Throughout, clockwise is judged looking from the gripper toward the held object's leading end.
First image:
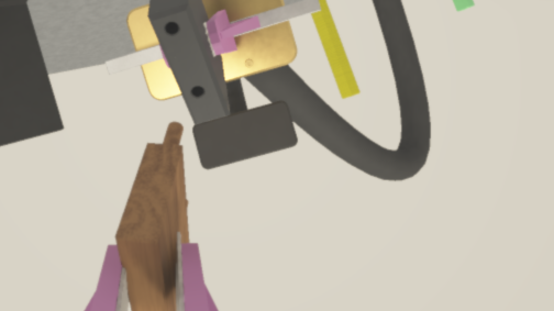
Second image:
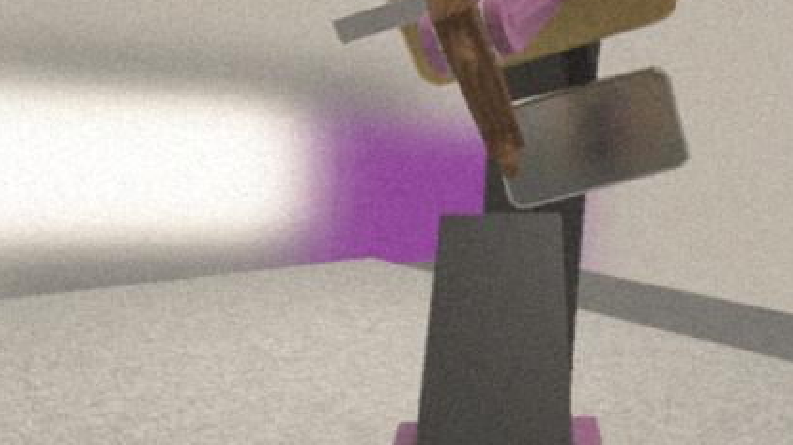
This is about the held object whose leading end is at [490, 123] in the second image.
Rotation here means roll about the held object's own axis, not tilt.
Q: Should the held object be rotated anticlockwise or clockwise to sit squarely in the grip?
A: clockwise
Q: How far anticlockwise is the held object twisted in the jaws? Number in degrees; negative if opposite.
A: +5
